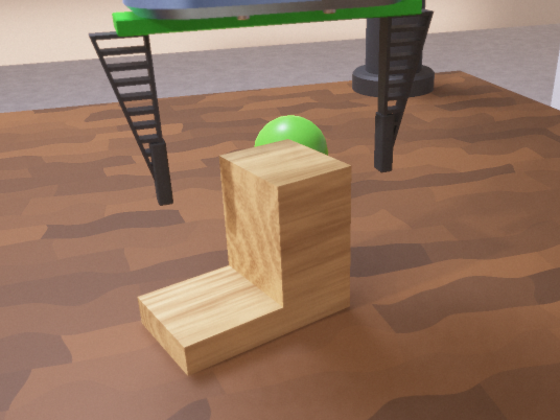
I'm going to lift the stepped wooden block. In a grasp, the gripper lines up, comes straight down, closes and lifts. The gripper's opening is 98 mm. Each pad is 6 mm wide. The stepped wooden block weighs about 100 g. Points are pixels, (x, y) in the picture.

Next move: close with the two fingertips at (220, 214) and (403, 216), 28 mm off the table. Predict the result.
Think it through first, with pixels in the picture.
Way in: clear.
Between the pads: nothing. They close 4 mm to the side of it.
Answer: The fingers miss it, and close on air.
